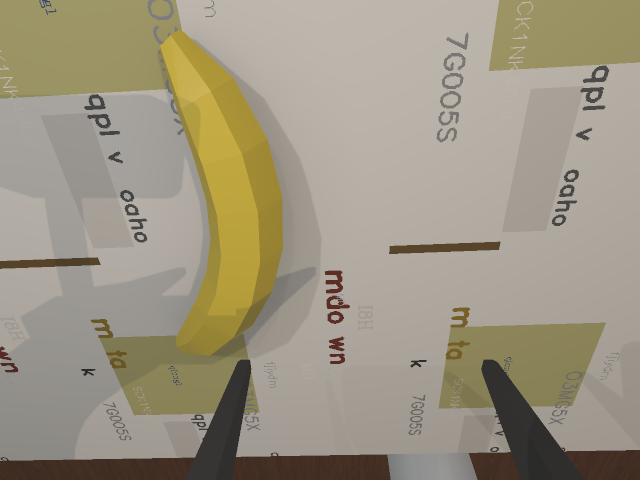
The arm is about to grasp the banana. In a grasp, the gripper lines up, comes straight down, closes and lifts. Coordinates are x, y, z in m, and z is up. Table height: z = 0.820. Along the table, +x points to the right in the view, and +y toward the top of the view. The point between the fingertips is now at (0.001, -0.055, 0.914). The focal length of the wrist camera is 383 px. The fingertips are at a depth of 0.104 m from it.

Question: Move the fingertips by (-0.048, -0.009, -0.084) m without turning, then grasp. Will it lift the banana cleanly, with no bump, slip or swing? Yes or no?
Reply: Yes

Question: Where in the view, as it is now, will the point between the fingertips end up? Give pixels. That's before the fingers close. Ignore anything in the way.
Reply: (248, 239)

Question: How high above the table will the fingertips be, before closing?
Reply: 0.010 m
